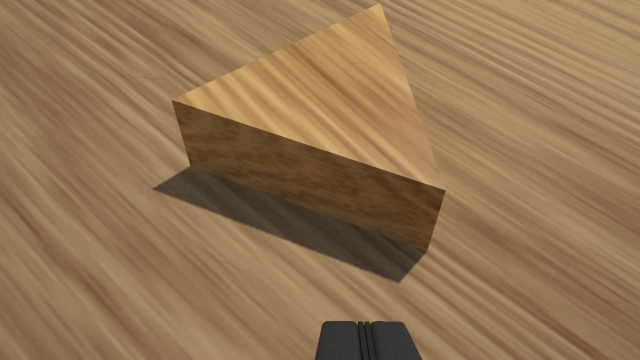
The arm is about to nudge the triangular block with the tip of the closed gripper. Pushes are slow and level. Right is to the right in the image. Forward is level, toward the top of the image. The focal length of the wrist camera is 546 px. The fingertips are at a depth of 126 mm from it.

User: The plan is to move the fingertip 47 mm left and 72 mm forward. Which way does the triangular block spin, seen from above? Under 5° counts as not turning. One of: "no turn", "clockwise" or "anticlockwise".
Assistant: clockwise
